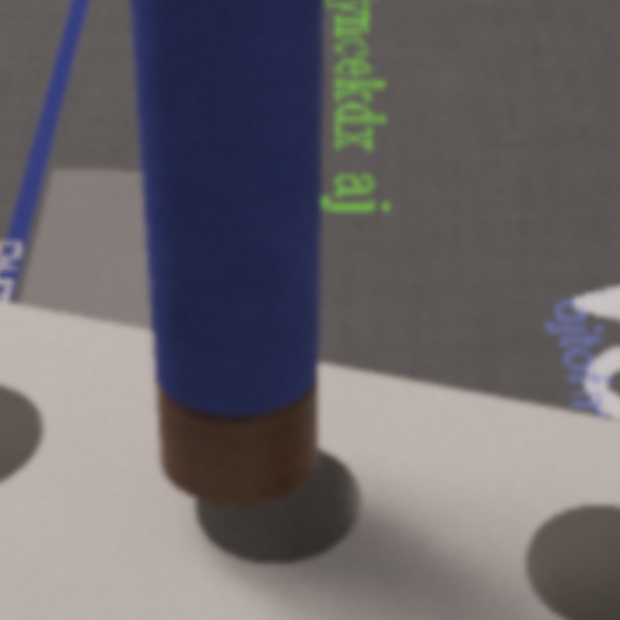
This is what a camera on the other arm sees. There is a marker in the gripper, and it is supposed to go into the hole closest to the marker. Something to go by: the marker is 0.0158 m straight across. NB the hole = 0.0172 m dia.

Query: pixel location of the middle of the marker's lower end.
x=240, y=463
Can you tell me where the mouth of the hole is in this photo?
x=279, y=500
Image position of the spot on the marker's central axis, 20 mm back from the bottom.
x=235, y=297
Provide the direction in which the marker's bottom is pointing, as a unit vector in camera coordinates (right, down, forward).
[-0.11, 0.82, 0.56]
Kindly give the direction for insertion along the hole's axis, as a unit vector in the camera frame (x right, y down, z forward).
[-0.10, 0.73, 0.67]
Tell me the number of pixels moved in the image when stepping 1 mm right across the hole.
9.7
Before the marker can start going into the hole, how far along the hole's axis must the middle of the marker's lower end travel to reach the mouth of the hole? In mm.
5 mm
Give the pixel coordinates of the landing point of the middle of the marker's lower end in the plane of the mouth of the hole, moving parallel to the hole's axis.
x=242, y=494
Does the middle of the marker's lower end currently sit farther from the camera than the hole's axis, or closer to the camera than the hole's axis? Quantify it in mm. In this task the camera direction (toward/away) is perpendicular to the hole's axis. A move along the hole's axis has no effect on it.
1 mm farther
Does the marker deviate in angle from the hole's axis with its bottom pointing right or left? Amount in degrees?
2° left
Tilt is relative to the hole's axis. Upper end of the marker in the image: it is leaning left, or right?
right
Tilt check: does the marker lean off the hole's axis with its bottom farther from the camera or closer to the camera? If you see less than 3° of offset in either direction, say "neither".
Closer
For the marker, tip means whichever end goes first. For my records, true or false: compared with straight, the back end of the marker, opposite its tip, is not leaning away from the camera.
False
